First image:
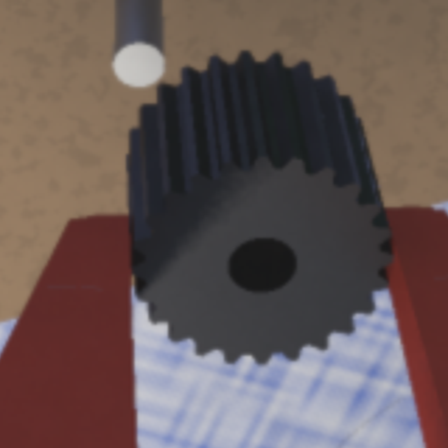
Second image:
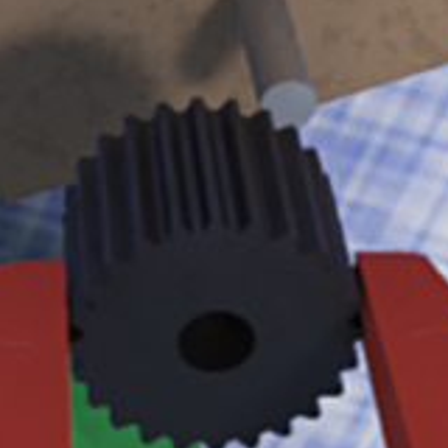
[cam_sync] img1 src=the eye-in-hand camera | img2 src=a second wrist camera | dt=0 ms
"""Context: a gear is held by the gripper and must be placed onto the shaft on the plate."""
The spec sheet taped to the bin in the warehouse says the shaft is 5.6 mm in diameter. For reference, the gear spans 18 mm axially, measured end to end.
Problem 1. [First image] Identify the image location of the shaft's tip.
[139, 65]
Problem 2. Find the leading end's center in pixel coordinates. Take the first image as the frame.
[245, 152]
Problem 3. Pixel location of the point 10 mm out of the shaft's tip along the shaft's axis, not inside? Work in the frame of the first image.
[139, 115]
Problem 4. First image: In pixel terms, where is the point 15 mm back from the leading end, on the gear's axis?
[259, 244]
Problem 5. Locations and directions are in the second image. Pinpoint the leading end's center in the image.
[197, 211]
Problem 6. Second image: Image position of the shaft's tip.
[288, 106]
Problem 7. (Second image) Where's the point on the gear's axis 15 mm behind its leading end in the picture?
[212, 317]
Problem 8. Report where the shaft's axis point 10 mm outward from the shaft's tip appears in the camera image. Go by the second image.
[304, 163]
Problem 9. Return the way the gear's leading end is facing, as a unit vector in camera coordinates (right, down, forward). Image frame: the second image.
[-0.03, -0.50, 0.87]
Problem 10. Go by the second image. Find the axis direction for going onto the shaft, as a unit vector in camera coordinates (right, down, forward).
[-0.06, -0.50, 0.87]
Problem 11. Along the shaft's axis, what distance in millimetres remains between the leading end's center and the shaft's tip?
16.9 mm
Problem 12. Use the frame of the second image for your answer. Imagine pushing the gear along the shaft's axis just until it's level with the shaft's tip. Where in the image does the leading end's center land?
[178, 110]
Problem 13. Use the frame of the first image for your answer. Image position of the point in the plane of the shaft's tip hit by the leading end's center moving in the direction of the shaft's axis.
[236, 64]
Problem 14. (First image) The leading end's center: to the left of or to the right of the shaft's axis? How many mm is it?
Right, 10.7 mm
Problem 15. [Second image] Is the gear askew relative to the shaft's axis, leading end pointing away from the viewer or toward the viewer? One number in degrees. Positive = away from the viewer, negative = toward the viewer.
0.4
